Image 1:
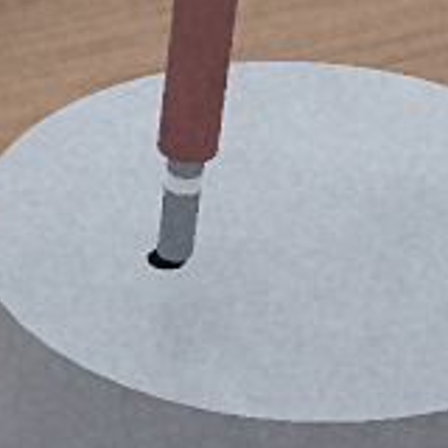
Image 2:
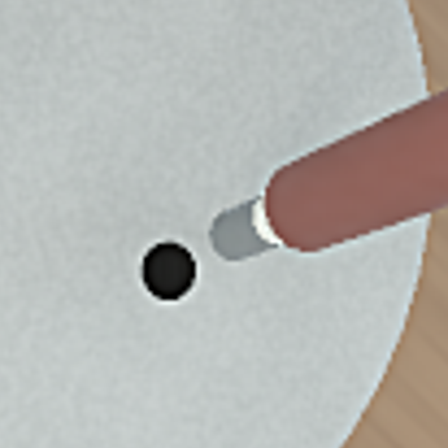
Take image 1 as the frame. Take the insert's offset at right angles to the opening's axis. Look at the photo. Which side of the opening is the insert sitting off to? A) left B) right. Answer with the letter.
B
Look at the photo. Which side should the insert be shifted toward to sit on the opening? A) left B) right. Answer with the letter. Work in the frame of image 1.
A
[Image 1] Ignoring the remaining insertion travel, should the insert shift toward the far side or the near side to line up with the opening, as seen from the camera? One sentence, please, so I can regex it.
It should shift toward the far side.
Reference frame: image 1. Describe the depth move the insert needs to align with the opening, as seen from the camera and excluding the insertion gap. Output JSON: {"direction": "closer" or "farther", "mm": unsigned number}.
{"direction": "farther", "mm": 5}
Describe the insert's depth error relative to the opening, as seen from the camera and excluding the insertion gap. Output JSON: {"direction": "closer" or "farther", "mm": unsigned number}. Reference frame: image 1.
{"direction": "closer", "mm": 5}
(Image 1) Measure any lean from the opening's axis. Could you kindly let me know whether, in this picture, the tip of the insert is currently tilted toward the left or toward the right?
The tip is tilted toward the left.
